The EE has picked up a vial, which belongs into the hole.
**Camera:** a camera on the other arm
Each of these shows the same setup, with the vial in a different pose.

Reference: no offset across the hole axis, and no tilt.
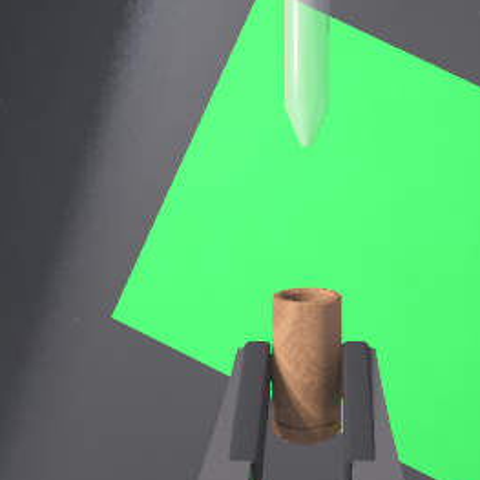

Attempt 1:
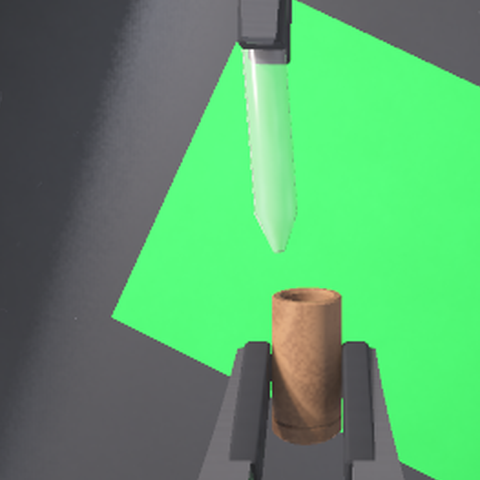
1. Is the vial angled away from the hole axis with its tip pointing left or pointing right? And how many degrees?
4.3° right
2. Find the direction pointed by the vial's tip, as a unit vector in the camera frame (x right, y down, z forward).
[0.07, 1.00, 0.02]

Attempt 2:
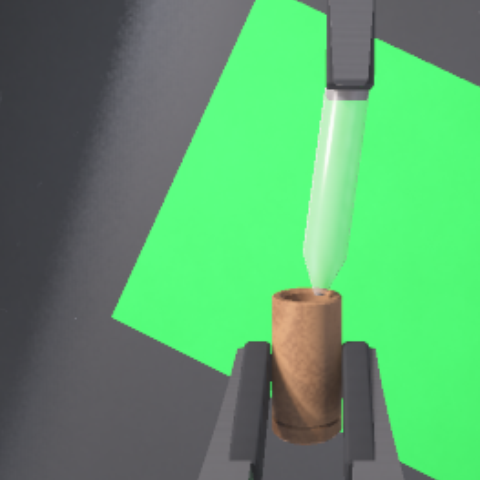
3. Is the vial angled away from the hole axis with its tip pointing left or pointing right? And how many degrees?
7.8° left
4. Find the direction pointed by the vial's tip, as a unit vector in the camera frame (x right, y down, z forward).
[-0.14, 0.99, 0.00]

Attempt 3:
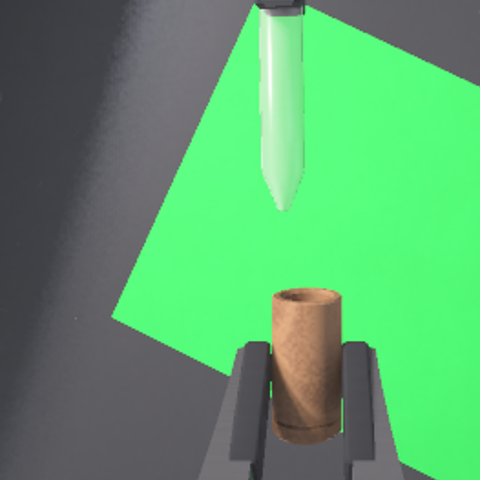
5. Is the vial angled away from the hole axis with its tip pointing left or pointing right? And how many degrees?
1.0° right
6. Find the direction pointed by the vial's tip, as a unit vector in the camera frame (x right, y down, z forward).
[0.02, 1.00, -0.01]

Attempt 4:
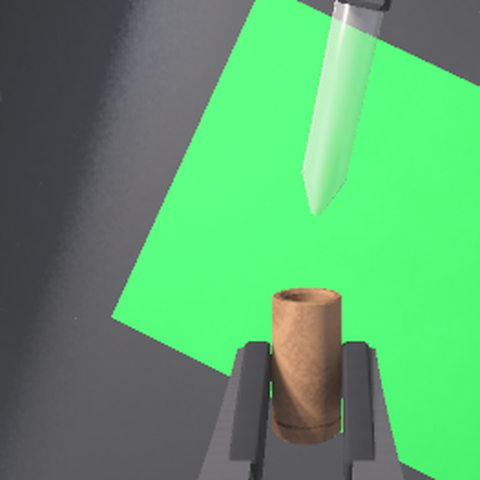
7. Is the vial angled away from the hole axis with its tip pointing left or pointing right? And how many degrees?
10.8° left
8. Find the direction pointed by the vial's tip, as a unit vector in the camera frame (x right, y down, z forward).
[-0.20, 0.94, 0.28]

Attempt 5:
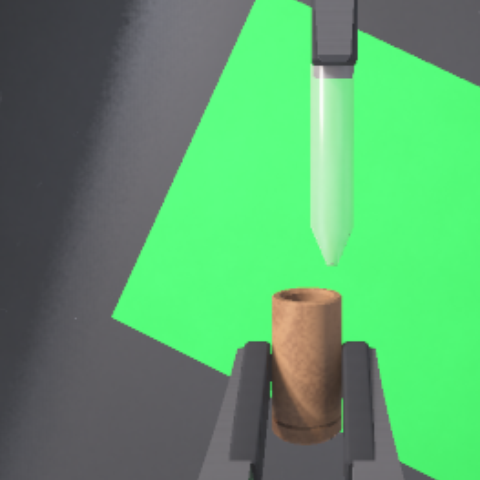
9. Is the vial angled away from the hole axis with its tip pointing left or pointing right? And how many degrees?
0.0°
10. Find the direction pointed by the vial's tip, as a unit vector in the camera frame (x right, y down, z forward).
[0.00, 1.00, 0.00]

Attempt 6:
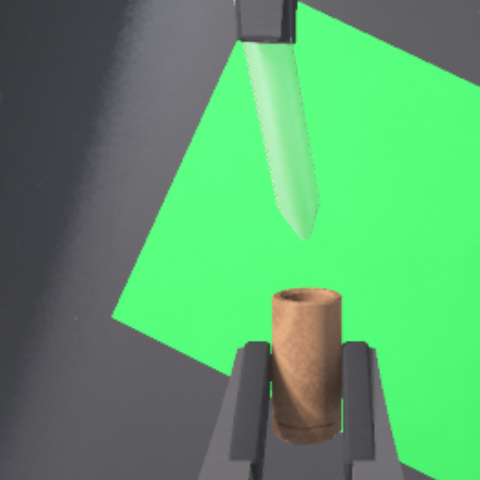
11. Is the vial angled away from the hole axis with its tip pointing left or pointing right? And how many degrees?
9.8° right
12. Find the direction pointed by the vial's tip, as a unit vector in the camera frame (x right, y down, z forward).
[0.16, 0.92, 0.35]

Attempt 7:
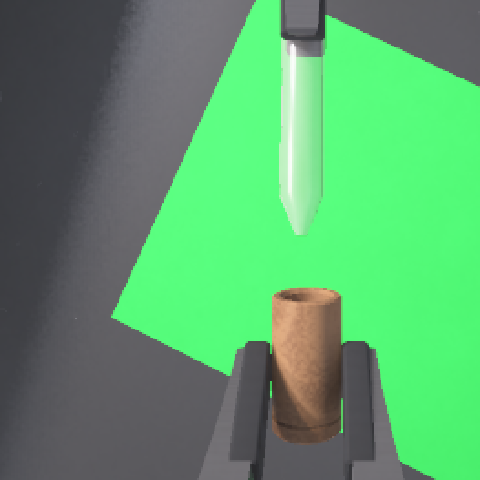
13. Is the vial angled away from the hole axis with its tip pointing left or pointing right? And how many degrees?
0.4° left
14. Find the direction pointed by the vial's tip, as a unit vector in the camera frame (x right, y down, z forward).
[0.00, 0.98, -0.20]
